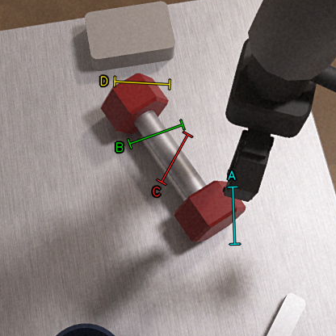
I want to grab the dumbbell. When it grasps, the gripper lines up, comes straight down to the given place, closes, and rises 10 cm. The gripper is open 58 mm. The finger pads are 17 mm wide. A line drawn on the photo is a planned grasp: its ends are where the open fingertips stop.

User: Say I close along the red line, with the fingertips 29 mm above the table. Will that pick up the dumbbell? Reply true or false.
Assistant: false
